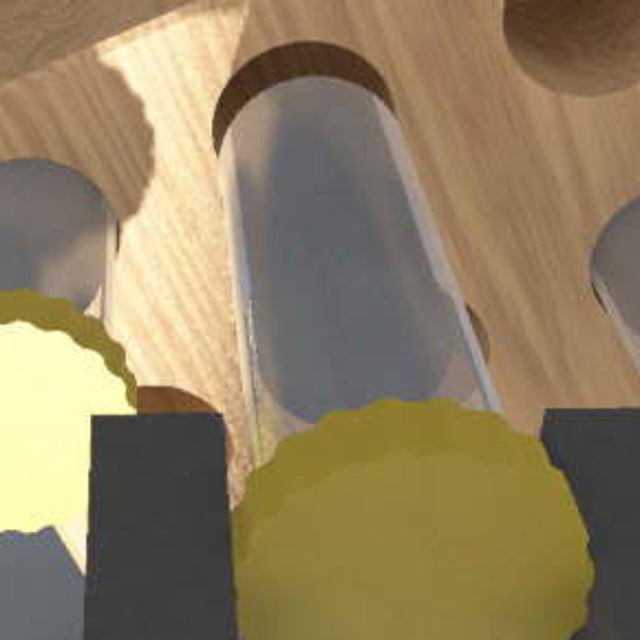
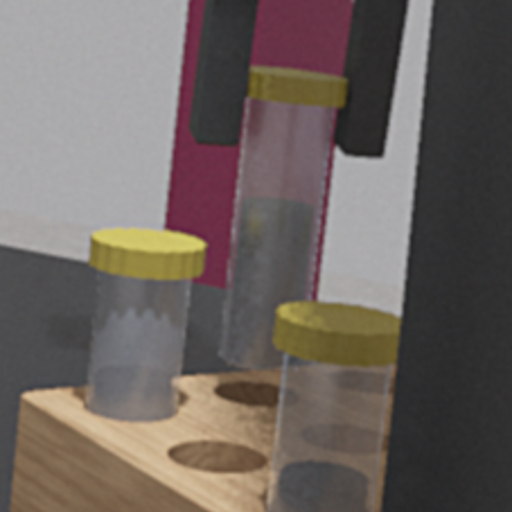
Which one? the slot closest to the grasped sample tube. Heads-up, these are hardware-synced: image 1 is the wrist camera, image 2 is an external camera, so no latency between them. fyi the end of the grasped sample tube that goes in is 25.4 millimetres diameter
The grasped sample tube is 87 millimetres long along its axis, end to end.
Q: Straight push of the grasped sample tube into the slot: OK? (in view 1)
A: Yes. It's lined up and straight, so slide it straight in.
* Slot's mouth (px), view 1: x=304, y=127
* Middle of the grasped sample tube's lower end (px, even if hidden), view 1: x=311, y=159
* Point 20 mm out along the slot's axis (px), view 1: x=318, y=191
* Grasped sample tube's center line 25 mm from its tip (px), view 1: x=331, y=247
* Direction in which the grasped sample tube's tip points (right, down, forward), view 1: [-0.01, -0.50, 0.87]
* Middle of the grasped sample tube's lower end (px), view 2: x=260, y=361
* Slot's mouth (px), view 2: x=256, y=394
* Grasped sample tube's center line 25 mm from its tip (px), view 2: x=270, y=280
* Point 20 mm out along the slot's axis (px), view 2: x=264, y=329
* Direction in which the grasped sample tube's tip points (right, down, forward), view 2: [-0.12, 0.99, 0.11]
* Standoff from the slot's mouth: 10 mm
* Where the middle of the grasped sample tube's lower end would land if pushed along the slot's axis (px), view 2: x=257, y=394
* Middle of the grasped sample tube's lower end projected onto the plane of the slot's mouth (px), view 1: x=304, y=128
